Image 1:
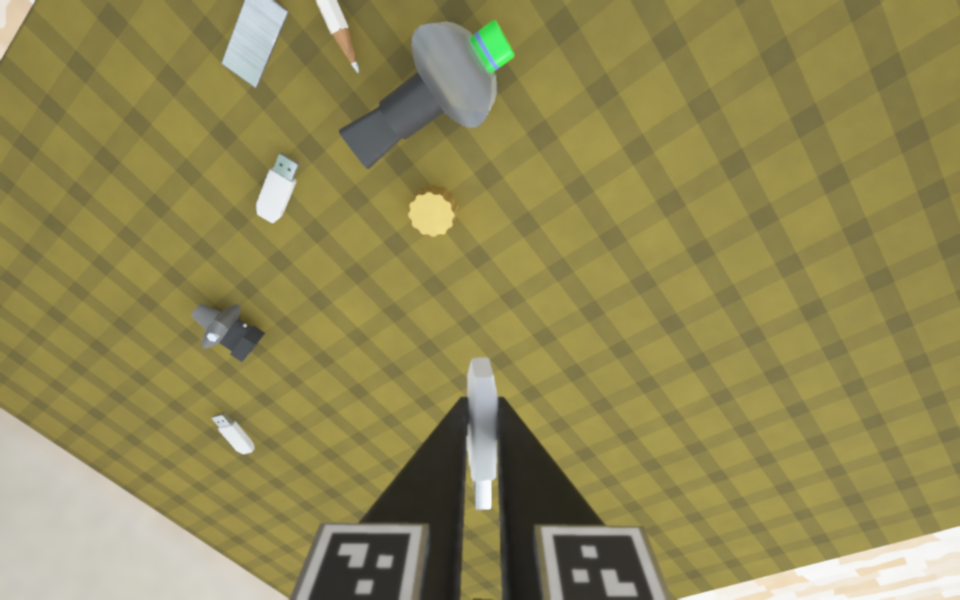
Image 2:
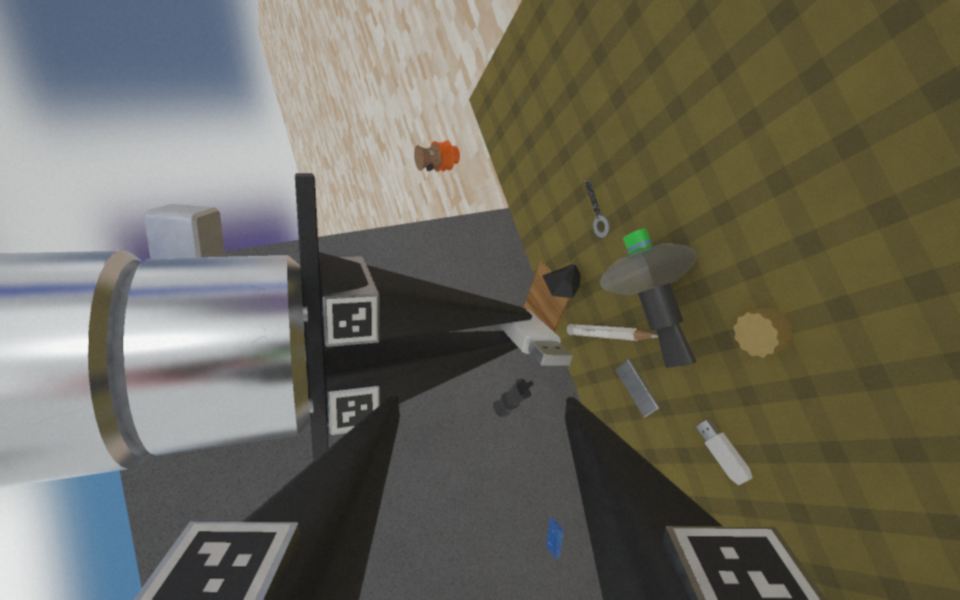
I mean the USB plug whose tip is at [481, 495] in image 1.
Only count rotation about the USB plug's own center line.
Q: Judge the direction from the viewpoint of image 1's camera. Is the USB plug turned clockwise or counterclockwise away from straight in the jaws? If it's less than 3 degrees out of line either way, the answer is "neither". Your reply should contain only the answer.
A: counterclockwise
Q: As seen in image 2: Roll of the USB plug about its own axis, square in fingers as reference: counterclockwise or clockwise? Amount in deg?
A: clockwise, 7 degrees
